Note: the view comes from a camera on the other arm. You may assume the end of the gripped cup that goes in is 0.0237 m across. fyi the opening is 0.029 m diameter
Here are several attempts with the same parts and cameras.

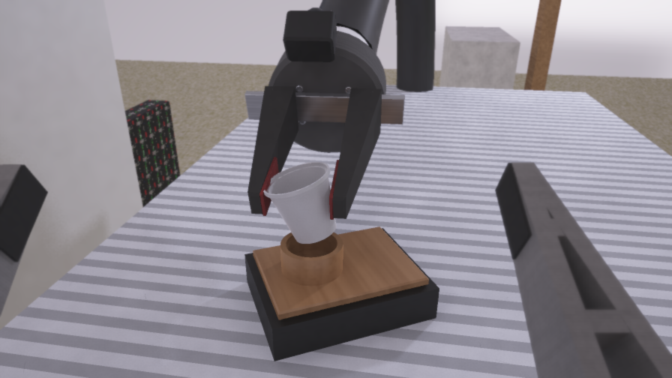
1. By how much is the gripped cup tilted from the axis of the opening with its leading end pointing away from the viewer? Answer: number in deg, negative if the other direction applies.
-2
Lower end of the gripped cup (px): [315, 231]
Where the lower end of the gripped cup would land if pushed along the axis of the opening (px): [316, 244]

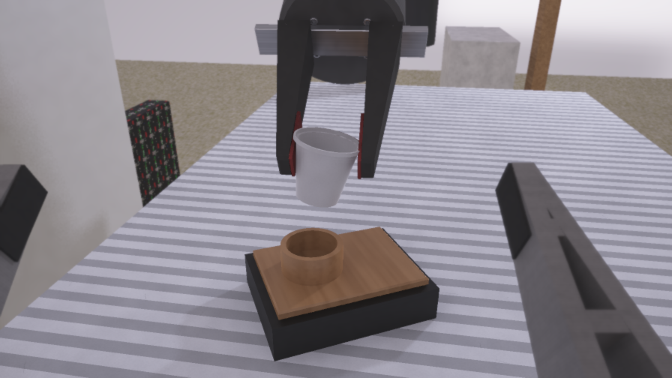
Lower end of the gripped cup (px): [317, 196]
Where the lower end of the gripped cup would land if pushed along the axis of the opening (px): [317, 237]

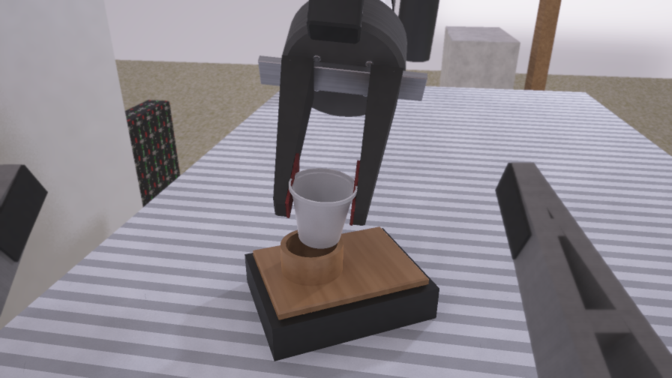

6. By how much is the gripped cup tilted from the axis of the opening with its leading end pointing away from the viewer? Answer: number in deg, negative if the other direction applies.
6
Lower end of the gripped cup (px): [319, 235]
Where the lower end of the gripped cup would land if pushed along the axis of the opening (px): [319, 238]

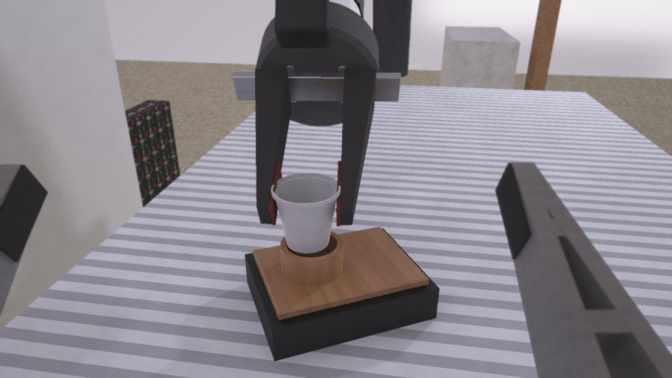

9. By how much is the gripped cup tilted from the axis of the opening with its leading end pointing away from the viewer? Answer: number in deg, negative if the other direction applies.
2
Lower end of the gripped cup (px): [307, 241]
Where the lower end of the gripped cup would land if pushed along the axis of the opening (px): [307, 242]
